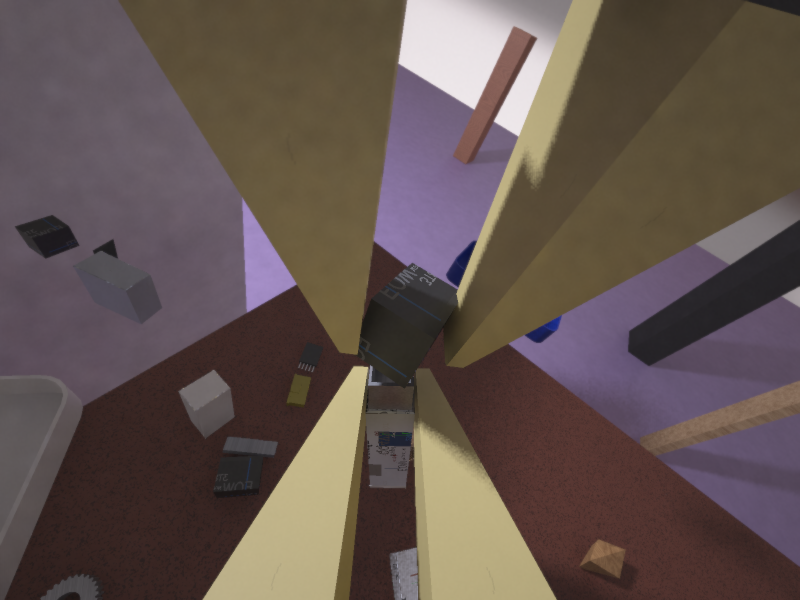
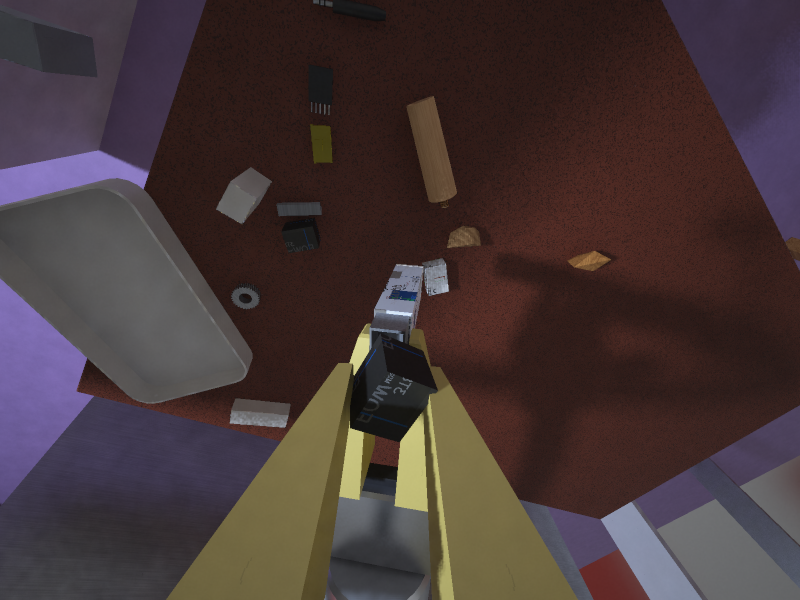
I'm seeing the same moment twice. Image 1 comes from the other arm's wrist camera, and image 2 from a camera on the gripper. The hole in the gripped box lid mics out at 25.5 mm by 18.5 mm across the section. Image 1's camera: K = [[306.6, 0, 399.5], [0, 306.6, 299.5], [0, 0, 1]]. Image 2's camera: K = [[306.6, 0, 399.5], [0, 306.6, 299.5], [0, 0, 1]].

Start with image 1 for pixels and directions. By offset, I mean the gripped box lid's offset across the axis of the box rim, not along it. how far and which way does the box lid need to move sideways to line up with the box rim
1.6 mm left
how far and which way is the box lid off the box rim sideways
1.6 mm right
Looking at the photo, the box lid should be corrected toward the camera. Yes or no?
No
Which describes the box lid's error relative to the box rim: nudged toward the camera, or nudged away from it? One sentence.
It's nudged toward the camera.
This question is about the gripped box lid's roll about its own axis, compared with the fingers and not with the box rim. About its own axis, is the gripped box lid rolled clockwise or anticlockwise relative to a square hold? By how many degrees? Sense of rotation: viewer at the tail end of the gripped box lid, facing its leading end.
clockwise, 27°
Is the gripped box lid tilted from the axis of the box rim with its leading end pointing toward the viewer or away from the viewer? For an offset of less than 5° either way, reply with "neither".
neither
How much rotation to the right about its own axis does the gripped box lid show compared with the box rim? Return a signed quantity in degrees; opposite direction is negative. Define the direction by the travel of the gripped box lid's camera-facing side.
-28
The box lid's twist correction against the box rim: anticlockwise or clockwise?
The twist correction is anticlockwise.
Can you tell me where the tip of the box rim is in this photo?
x=392, y=360
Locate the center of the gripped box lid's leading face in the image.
x=396, y=346
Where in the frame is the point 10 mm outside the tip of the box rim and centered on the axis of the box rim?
x=392, y=343
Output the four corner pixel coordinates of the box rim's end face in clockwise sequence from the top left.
x=373, y=337, x=412, y=338, x=414, y=386, x=368, y=385
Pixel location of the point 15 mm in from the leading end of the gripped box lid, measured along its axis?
x=410, y=319
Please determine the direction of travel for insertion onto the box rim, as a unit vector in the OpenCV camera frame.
[-0.04, 0.77, 0.64]
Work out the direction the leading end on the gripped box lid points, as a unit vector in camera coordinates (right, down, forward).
[-0.32, 0.72, 0.62]
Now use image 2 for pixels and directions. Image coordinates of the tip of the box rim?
x=386, y=351
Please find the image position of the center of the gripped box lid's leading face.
x=386, y=366
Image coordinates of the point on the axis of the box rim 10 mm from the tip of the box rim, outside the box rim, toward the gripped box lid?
x=382, y=363
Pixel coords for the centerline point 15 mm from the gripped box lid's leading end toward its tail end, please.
x=390, y=389
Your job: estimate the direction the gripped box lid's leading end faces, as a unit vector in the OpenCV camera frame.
[-0.15, -0.43, 0.89]
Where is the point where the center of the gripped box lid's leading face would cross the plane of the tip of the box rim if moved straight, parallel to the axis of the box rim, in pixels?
x=389, y=354
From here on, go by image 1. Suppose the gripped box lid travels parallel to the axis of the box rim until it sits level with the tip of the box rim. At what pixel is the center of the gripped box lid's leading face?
x=396, y=363
